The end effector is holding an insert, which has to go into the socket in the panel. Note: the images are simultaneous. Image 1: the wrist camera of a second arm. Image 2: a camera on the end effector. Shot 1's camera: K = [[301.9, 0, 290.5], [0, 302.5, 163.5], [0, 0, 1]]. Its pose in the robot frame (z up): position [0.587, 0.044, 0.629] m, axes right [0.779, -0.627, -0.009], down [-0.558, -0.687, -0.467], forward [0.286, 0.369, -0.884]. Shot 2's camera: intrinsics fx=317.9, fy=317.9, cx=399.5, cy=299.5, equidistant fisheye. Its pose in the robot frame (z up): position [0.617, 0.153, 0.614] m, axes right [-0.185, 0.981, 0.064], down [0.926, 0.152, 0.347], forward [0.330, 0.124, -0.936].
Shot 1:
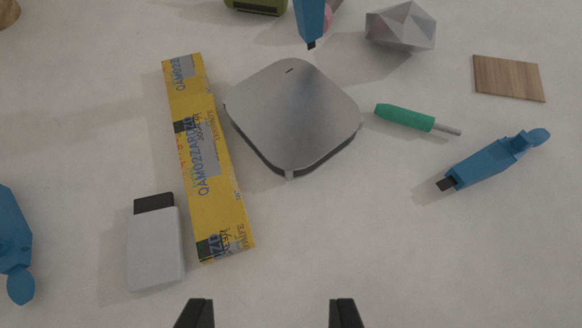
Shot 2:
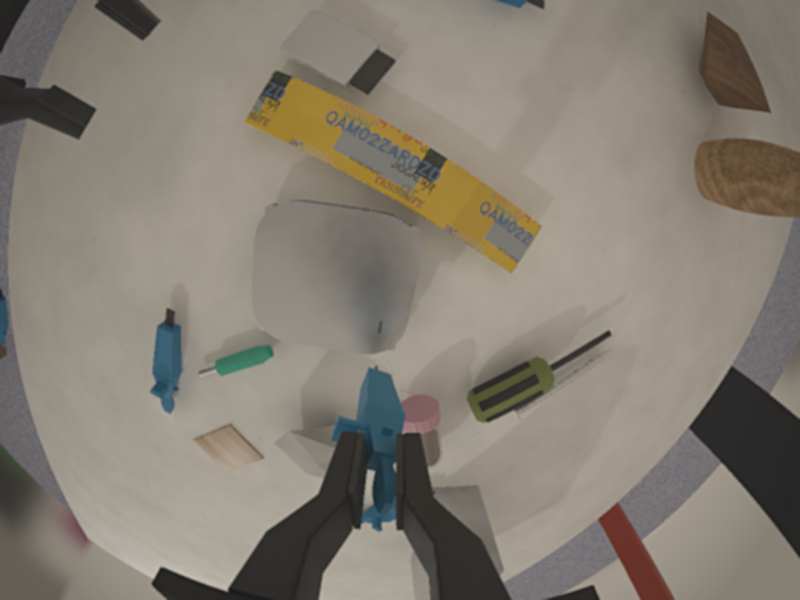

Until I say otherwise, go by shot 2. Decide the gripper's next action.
Swing the insert's back end 2.1° left and 6.4° away from the camera, pivoting on its tip. Roll it 11.1° counterclockwise, as seen from its back end. Move the insert 3 mm right and 20 mm toward the camera. Then slide it straight in.
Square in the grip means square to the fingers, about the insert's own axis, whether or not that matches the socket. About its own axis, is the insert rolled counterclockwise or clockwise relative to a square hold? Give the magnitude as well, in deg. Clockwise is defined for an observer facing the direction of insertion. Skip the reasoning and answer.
clockwise, 21.3°
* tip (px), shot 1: x=311, y=48
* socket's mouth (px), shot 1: x=289, y=70
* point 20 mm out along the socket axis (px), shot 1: x=288, y=46
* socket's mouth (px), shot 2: x=380, y=327
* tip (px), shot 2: x=374, y=370
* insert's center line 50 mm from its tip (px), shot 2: x=379, y=434
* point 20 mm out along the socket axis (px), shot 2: x=380, y=347
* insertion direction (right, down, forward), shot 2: [-0.06, -0.35, 0.94]
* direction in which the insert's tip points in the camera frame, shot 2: [-0.10, -0.24, 0.97]
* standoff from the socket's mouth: 8 mm
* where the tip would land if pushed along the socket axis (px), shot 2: x=374, y=362
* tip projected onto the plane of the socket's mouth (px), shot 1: x=311, y=57
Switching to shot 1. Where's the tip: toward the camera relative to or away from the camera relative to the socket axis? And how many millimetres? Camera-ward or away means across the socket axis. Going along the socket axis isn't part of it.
away, 13 mm
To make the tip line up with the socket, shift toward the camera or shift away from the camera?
toward
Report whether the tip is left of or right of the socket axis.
right
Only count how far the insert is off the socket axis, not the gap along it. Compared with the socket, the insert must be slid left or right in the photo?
Left
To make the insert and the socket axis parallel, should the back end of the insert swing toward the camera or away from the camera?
away
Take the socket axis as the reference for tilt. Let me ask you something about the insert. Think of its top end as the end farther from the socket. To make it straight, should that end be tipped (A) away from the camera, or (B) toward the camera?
A
